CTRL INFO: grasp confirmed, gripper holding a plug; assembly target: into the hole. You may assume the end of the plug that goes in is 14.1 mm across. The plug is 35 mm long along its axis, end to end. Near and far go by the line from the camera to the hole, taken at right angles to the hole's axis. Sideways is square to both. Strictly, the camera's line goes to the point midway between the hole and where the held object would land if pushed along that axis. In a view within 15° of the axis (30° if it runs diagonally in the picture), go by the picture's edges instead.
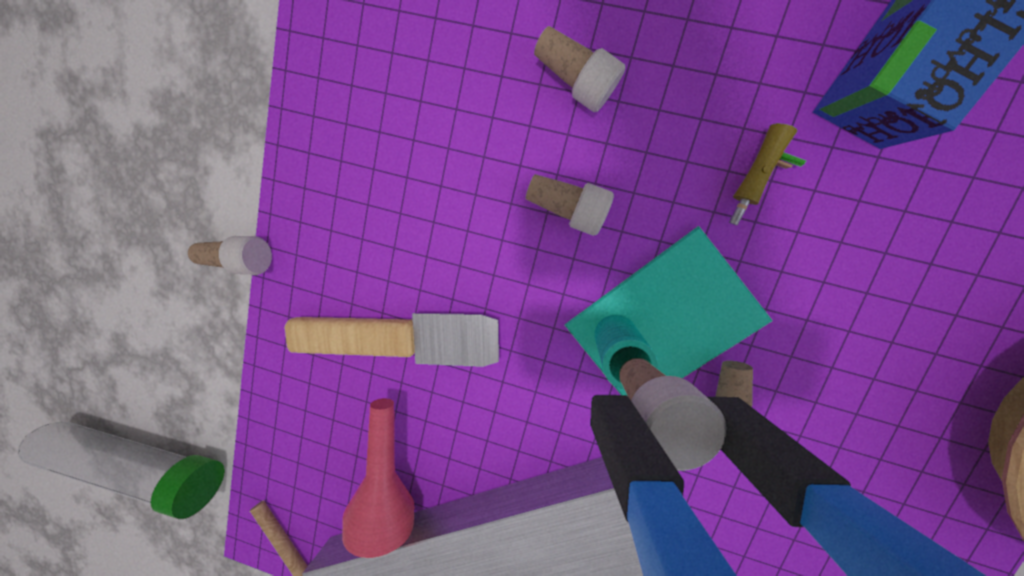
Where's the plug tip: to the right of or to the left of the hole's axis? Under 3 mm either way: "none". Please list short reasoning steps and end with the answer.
Tip at (636, 375), hole at (630, 365)
Gap along the axis ≈ 11.8 mm
Pushed straight in, it lands at (630, 362)
Its miss has a component of 1.8 px to the right
Scale that way ≈ 2.79 px/mm
Offset = 1.8 / 2.79 = 0.6 mm
Answer: none
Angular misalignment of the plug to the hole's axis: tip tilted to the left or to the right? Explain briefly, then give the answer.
Tip at (636, 375)
30 mm back along its center line: (677, 424)
If it were straight, that would be at (660, 423)
The difference has a component of 15.0 px to the right
At about 4.12 px/mm, that's 15.0 / 4.12 = 3.6 mm
Its tail end leans asin(3.6 / 30) = 7° that way, so its tip points to the left
Answer: left
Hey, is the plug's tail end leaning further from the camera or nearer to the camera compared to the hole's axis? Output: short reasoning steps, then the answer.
Tip at (636, 375)
30 mm back along its center line: (677, 424)
If it were straight, that would be at (660, 423)
The difference has a component of 7.5 px further from the camera
At about 3.79 px/mm, that's 7.5 / 3.79 = 2.0 mm
Its tail end leans asin(2.0 / 30) = 4° that way, so its tip points nearer to the camera
Answer: further
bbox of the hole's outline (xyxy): [609, 346, 651, 385]
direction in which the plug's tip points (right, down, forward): [0.01, -0.17, 0.99]
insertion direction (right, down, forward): [0.15, -0.17, 0.98]
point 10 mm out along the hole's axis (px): (635, 377)
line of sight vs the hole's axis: 24°
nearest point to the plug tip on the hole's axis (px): (636, 379)
